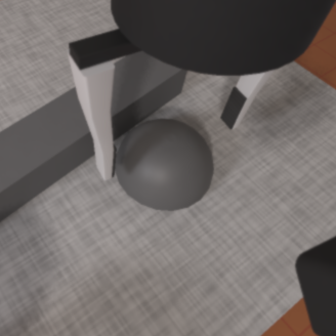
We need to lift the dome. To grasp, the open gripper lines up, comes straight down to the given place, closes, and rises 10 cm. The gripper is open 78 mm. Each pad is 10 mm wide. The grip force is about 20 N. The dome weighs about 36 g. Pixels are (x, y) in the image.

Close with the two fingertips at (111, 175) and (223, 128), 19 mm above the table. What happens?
It slips out of the fingers as they lift.
